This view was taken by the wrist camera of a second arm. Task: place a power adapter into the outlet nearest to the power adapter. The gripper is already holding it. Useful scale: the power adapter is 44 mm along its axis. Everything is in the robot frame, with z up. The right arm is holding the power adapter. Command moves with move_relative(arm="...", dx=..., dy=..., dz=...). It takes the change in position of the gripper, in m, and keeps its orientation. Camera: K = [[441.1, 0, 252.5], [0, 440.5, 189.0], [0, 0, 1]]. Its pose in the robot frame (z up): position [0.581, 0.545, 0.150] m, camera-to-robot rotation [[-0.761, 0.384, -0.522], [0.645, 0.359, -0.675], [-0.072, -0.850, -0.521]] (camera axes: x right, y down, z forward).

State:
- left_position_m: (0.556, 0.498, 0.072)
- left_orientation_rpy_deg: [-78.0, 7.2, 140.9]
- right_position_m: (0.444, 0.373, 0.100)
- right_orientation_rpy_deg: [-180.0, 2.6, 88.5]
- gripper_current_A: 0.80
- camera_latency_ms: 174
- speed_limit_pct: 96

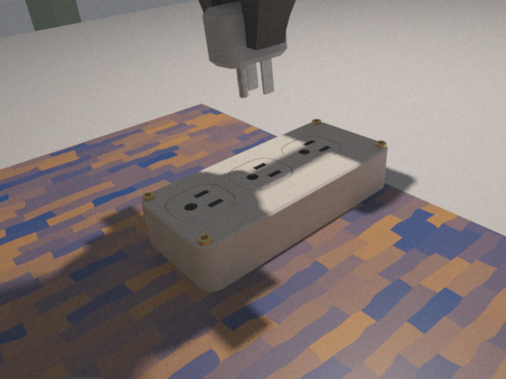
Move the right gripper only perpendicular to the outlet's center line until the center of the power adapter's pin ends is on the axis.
move_relative(arm="right", dx=0.000, dy=0.001, dz=0.000)
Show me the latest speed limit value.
96%
